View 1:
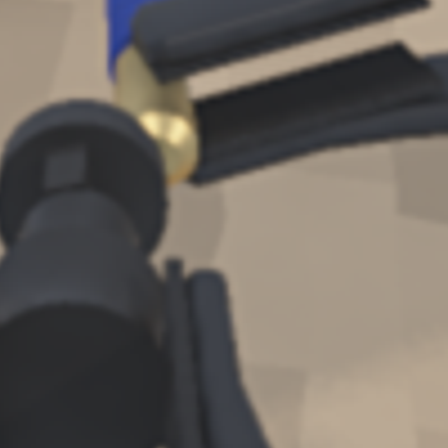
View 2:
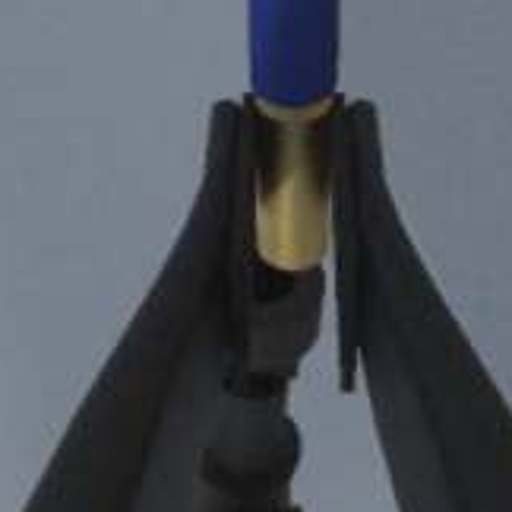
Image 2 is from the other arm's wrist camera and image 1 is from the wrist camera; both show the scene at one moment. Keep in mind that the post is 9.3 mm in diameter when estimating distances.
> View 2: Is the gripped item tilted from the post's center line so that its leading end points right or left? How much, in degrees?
right, 4°

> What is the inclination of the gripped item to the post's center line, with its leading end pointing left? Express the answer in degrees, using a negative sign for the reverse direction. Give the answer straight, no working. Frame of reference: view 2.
-4

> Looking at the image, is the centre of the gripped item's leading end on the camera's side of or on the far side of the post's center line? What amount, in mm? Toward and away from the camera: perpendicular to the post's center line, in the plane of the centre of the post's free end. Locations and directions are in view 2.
far side, 7.8 mm

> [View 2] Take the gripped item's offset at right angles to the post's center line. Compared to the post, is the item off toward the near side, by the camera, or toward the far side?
Toward the far side, 7.8 mm.
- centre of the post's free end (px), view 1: [157, 158]
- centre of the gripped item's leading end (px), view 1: [81, 179]
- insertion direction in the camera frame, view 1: [-0.01, -0.29, 0.96]
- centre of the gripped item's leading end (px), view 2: [259, 275]
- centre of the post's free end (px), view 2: [293, 254]
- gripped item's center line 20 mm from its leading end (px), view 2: [250, 378]
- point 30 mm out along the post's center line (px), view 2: [293, 416]
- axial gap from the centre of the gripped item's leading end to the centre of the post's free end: 11.6 mm
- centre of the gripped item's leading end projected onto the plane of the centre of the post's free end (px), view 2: [258, 211]
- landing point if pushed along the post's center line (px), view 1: [81, 135]
